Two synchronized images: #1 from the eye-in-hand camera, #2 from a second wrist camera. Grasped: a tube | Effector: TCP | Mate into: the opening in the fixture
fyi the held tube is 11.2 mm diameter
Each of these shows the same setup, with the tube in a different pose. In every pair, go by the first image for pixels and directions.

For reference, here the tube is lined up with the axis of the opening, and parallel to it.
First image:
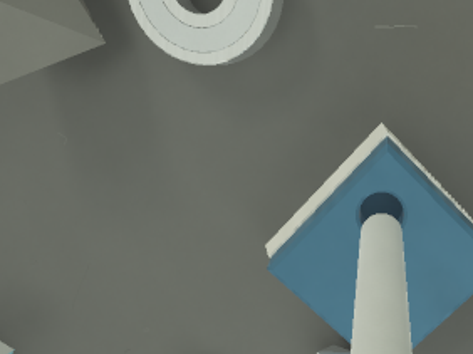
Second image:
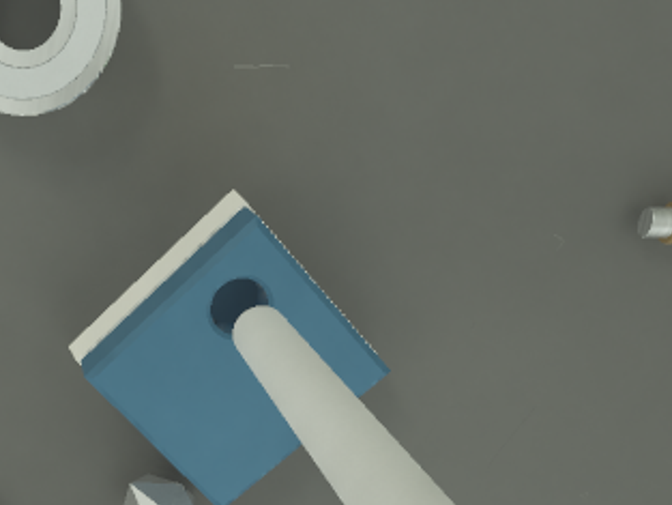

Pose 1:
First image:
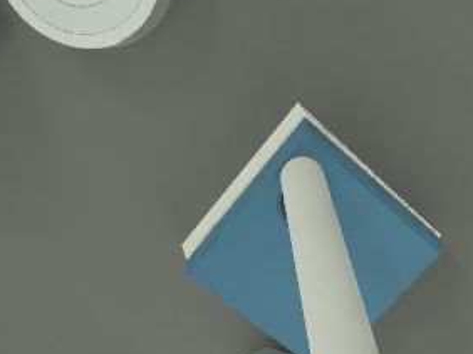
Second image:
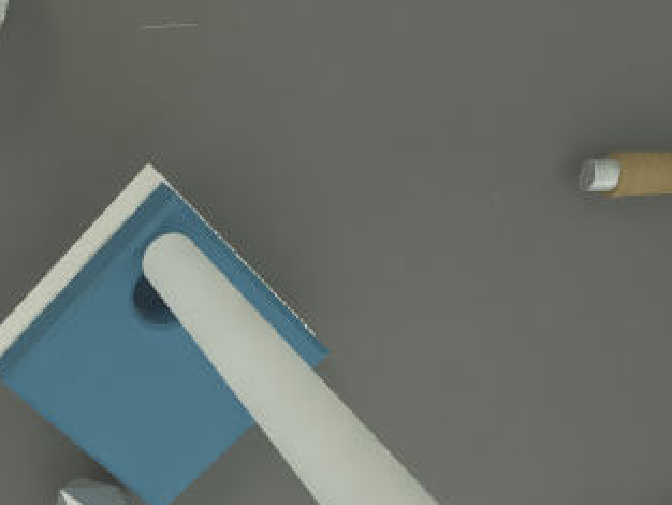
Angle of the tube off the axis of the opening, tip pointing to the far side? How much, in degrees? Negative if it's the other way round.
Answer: -6
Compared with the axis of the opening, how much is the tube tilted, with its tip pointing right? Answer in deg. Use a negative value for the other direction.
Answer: -5
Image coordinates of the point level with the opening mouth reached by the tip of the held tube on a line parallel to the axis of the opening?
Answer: (302, 175)

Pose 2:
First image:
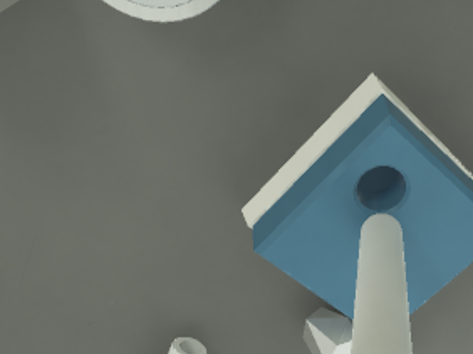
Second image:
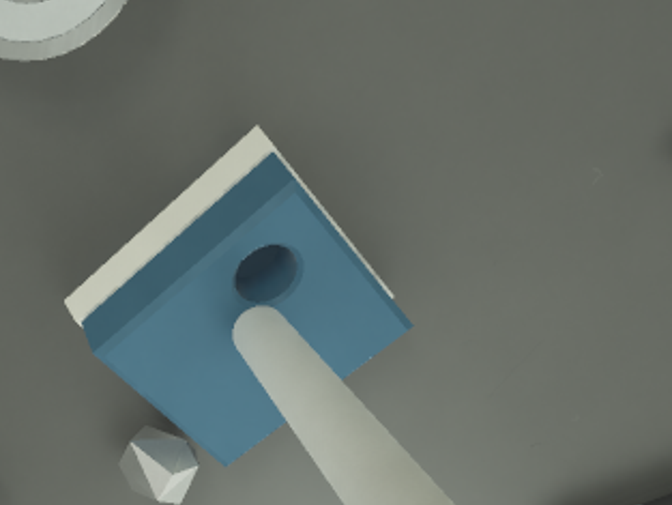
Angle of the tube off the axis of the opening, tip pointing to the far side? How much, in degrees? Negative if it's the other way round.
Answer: 18
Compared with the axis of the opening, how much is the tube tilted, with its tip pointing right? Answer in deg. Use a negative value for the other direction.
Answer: 4
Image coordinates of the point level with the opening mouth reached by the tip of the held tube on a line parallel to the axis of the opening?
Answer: (380, 228)

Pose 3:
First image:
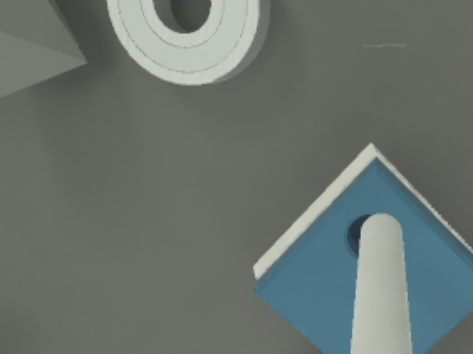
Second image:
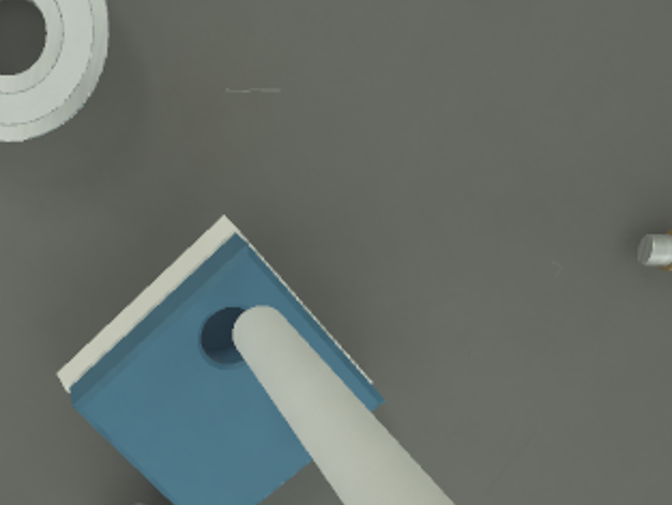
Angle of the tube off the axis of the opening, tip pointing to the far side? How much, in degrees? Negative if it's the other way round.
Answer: 0
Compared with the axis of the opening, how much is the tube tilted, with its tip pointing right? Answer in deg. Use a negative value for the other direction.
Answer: 0
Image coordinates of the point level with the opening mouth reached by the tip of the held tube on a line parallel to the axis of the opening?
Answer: (381, 222)

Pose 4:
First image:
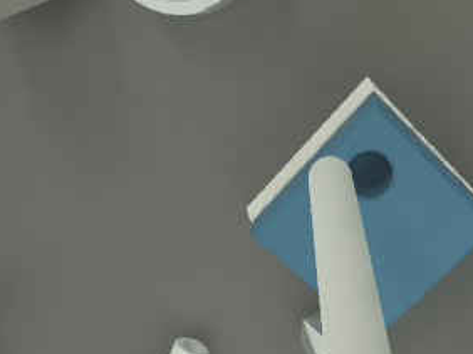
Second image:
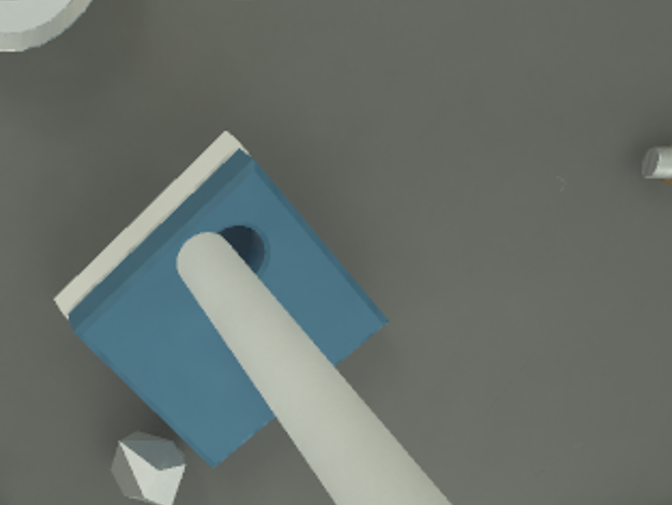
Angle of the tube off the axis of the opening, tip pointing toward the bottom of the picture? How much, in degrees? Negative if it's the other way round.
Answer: -5
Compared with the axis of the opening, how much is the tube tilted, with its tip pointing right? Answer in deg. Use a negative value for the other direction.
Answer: -4
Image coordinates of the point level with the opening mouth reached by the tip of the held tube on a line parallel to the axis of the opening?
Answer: (330, 162)

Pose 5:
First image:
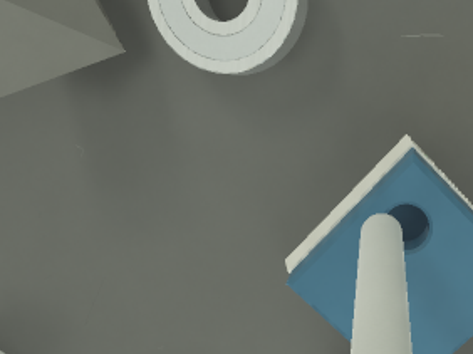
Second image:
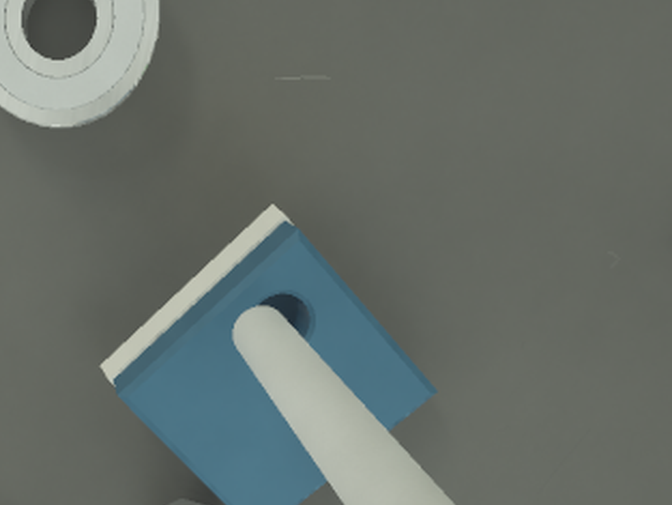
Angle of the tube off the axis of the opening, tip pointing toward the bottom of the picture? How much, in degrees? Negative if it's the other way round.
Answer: -2
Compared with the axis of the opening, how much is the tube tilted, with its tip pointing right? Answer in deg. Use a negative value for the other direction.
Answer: -1
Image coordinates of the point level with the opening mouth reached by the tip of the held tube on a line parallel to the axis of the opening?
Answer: (382, 225)
